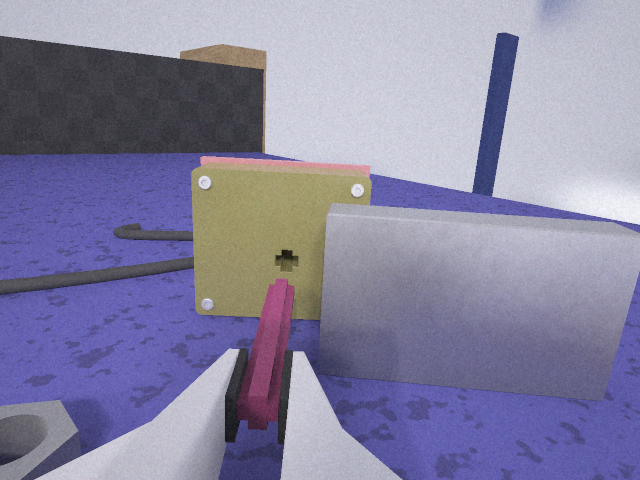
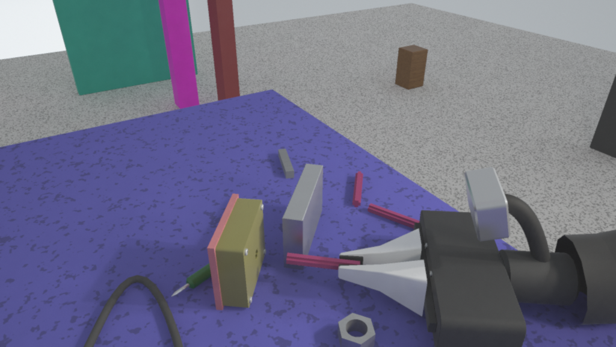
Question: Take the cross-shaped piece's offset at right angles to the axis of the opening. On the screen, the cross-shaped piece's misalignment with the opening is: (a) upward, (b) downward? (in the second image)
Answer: (b) downward
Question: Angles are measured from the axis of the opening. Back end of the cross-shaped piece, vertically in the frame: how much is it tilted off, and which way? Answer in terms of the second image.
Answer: 2°, down
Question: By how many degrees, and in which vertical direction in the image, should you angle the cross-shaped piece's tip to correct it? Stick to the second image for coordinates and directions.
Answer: 2° down
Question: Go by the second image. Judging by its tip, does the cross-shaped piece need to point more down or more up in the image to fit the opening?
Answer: down
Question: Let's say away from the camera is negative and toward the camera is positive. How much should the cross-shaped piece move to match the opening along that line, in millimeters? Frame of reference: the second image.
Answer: +1.2 mm
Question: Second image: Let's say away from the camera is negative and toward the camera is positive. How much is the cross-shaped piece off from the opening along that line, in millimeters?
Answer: -1.2 mm
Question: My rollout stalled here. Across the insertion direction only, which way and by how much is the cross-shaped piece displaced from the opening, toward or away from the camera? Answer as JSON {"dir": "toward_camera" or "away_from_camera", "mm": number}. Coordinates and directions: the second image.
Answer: {"dir": "away_from_camera", "mm": 1.2}
